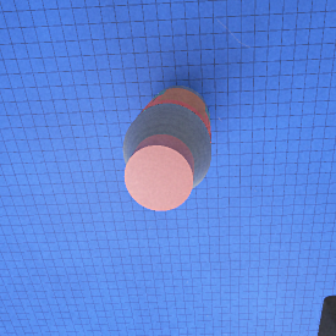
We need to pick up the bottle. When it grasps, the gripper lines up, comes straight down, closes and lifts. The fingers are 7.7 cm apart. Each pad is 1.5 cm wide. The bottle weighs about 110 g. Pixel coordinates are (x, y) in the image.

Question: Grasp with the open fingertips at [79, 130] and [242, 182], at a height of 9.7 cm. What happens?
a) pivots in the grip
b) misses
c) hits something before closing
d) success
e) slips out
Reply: d
